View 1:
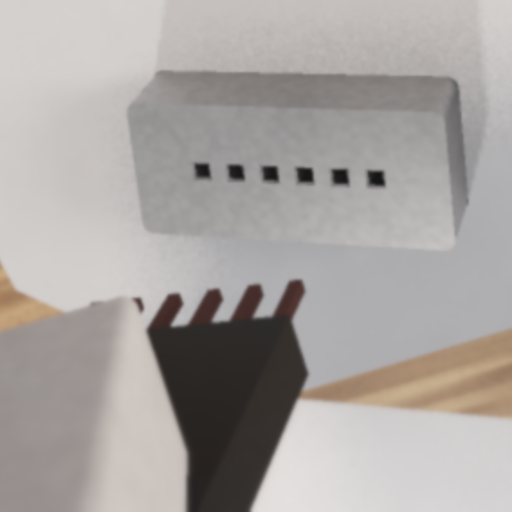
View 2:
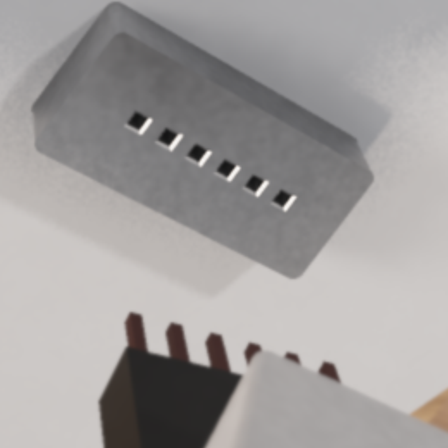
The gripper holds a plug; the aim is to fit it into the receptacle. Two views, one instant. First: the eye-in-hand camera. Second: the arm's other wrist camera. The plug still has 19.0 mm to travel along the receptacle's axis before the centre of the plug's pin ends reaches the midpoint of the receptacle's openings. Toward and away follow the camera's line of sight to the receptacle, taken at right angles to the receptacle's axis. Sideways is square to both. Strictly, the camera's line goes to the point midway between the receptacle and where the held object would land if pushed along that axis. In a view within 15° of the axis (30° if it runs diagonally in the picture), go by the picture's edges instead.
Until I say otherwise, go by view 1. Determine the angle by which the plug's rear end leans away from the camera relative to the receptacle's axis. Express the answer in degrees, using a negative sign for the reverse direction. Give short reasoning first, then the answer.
Tip at (195, 296)
10 mm back along its center line: (132, 405)
If it were straight, that would be at (132, 405)
The difference has a component of 0.0 px nearer to the camera
At about 15.38 px/mm, that's 0.0 / 15.38 = 0.0 mm
Its rear end leans asin(0.0 / 10) = 0° that way
Final answer: 0
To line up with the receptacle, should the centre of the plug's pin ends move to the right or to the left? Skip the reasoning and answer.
right
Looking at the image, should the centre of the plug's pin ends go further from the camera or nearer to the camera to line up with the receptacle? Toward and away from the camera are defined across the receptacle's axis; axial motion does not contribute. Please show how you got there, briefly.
View 1: tip at (195, 296), receptacle at (286, 175)
View 2: tip at (232, 343), receptacle at (212, 162)
Let g be the gap along the axis, d the offset away from view 1's camera, and s the offset to the right in view 1
s ≈ -1.2 mm
In view 1 it looks 8.5 mm out along the axis: 0.54 g + 0.84 d + 0.01 s = 8.5
In view 2 it looks -1.9 mm across the axis (right is positive): 0.99 d - 0.13 s = -1.9
Solving: g = 19.0 mm, d = -2.1 mm
Final answer: further
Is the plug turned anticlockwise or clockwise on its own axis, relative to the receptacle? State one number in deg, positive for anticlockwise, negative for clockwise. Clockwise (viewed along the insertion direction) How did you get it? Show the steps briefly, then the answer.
Across its tip, its midline runs from (93, 308) to (303, 285)
Matched to the receptacle, that would run from (88, 289) to (308, 304)
So it's rolled about 11° anticlockwise
Final answer: 11
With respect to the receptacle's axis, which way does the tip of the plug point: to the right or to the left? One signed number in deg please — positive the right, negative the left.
0
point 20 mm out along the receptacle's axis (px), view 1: (193, 342)
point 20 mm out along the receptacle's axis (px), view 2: (260, 323)
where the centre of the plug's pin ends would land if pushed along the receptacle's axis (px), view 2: (192, 187)
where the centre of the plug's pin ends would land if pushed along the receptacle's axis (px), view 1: (284, 144)
